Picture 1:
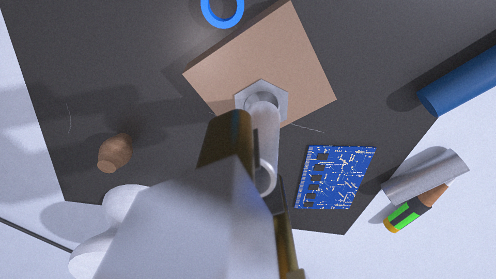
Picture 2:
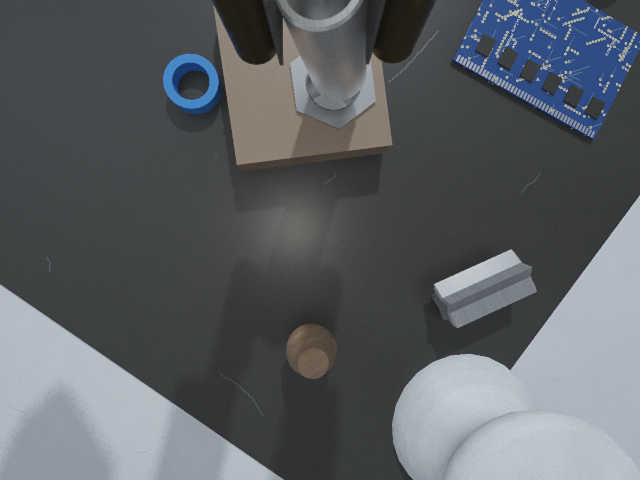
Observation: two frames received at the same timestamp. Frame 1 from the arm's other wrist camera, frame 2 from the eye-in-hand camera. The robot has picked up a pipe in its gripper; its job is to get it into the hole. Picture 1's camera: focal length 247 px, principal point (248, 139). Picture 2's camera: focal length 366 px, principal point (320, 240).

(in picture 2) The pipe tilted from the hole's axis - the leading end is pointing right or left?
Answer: right
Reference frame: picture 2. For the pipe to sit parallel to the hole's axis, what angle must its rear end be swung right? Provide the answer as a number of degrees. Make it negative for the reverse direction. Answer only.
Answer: 9
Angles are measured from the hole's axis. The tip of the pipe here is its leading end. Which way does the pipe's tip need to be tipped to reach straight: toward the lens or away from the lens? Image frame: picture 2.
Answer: Toward the lens, by 7°.
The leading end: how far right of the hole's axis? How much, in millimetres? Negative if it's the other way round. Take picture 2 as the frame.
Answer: 1.1
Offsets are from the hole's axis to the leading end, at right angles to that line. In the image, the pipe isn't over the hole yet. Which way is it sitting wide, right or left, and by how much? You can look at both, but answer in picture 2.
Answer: Right, 1.1 mm
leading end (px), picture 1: (262, 117)
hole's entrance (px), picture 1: (261, 107)
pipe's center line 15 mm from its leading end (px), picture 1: (260, 127)
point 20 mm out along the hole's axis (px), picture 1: (263, 122)
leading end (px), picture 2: (338, 72)
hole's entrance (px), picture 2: (333, 82)
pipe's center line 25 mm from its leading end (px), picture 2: (333, 49)
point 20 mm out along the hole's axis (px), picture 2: (338, 63)
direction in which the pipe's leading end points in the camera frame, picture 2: [0.12, -0.11, 0.99]
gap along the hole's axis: 12.0 mm
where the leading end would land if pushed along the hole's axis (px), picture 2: (335, 83)
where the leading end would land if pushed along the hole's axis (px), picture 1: (261, 108)
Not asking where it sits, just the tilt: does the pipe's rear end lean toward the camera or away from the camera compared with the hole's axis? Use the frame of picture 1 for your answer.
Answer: toward
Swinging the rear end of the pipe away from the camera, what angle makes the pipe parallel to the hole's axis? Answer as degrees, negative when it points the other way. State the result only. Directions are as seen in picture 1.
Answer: 9
